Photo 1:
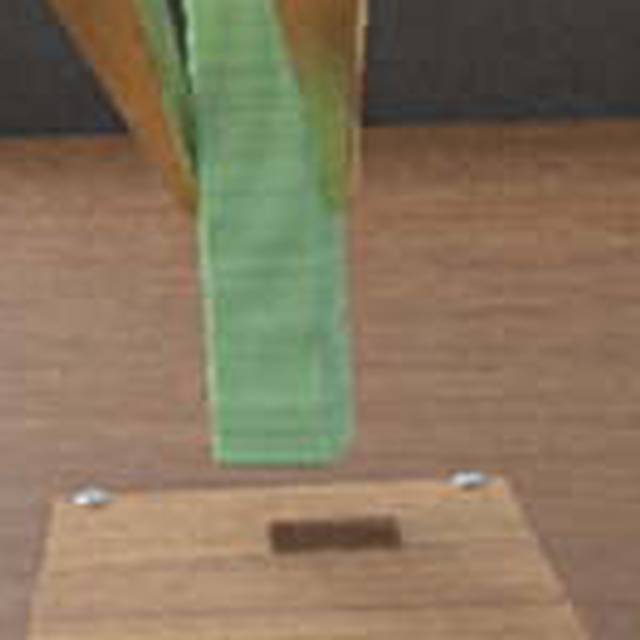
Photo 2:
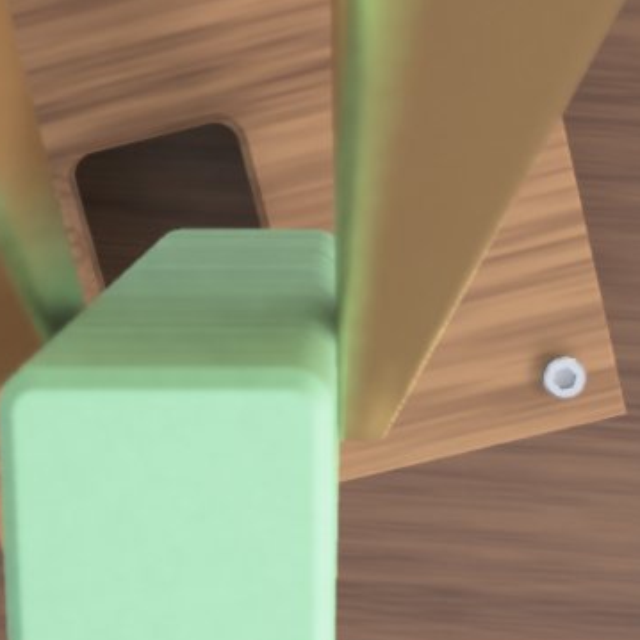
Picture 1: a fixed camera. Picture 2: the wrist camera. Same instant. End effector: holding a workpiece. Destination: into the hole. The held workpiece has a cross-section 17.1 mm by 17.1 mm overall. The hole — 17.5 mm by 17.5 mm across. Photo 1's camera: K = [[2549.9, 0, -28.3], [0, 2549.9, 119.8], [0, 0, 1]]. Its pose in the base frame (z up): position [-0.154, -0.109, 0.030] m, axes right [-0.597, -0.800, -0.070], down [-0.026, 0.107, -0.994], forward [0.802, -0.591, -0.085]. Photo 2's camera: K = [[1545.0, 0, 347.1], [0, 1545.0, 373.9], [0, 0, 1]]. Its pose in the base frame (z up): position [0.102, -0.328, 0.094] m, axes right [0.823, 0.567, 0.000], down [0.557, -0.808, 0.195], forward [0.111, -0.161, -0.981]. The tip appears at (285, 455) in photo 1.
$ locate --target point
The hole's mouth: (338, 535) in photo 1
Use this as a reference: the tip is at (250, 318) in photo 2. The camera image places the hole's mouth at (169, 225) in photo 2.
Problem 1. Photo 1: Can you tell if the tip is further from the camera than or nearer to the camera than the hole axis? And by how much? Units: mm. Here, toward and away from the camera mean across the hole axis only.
further, 10 mm

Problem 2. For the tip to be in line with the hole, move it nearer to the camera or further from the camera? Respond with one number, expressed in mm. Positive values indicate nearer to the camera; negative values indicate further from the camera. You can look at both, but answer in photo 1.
10

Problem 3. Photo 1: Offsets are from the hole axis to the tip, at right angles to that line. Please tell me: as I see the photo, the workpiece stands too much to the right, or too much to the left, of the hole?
Too much to the left

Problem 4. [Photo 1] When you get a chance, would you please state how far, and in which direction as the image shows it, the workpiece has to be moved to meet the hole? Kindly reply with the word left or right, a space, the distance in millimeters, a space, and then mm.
right 7 mm

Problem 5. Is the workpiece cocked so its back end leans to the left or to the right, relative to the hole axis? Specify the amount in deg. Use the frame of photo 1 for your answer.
0°

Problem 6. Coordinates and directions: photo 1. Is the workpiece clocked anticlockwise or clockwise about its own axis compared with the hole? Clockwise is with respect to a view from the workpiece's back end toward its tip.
clockwise
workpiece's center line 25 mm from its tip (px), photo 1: (274, 280)
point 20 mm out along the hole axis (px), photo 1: (330, 392)
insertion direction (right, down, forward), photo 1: [0.07, 0.99, 0.09]
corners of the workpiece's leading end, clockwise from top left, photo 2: (168, 238), (329, 238), (329, 396), (172, 396)
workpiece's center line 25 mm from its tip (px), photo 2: (230, 368)
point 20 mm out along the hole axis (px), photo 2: (143, 248)
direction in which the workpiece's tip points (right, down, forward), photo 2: [0.00, -0.20, 0.98]
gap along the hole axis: 9 mm
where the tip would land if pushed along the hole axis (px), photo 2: (255, 303)
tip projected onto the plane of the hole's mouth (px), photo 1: (289, 520)

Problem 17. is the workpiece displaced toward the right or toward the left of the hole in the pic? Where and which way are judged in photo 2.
toward the right

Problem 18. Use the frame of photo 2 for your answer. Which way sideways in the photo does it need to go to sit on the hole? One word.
left
